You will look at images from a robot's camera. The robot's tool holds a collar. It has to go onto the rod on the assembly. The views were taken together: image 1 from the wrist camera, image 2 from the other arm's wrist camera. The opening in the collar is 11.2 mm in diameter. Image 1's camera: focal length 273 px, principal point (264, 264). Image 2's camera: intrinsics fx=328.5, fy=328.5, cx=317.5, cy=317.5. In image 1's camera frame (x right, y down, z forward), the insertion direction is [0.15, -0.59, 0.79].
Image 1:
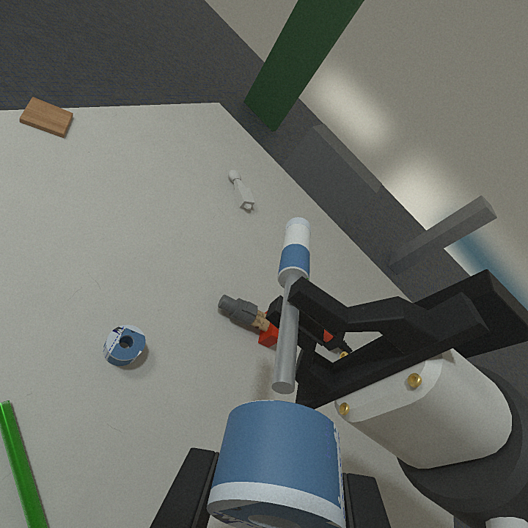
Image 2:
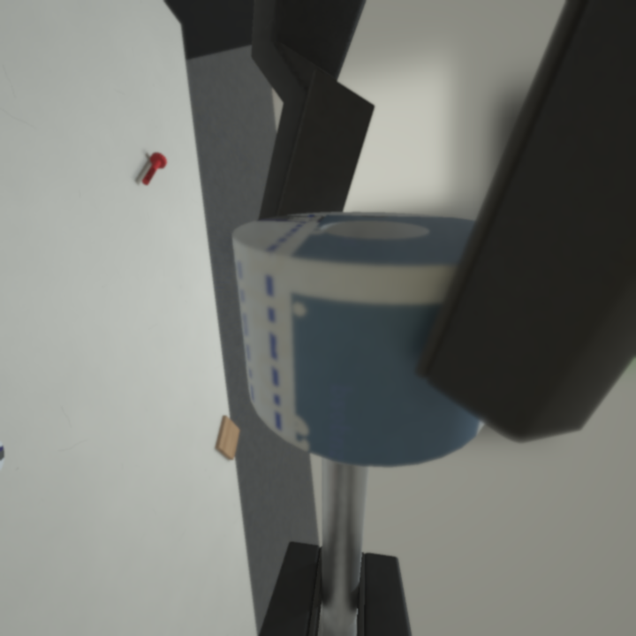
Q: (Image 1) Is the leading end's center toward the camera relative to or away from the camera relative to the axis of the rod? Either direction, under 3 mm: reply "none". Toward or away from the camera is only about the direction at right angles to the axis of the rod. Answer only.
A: none
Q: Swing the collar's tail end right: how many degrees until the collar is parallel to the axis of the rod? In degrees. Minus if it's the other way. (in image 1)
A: 0
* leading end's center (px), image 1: (282, 428)
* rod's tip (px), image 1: (282, 388)
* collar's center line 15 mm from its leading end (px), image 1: (275, 501)
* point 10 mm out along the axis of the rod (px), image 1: (279, 422)
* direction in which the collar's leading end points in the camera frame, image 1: [0.14, -0.59, 0.80]
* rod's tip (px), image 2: (346, 445)
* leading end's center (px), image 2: (363, 375)
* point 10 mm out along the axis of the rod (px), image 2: (348, 388)
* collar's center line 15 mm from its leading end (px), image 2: (371, 261)
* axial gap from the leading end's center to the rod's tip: 12.0 mm
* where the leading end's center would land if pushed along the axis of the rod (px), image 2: (359, 444)
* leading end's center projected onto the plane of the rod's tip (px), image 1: (285, 385)
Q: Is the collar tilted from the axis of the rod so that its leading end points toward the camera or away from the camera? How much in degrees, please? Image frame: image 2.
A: 0°
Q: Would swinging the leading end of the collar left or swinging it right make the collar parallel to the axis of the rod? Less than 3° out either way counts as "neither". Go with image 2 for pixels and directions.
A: neither
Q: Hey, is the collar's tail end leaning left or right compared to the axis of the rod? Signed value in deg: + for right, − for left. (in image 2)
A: 0
